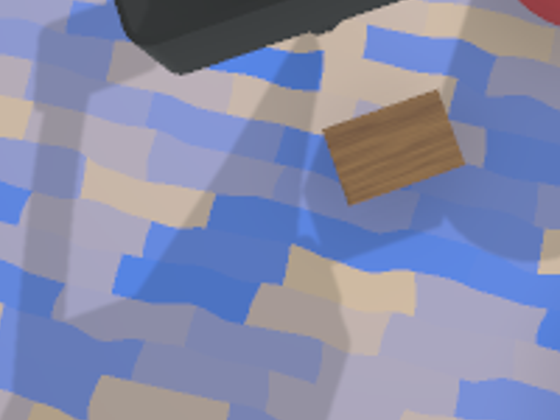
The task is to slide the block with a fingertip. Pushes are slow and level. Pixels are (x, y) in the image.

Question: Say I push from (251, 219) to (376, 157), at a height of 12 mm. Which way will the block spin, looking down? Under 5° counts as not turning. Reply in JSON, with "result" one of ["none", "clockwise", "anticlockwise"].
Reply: {"result": "none"}
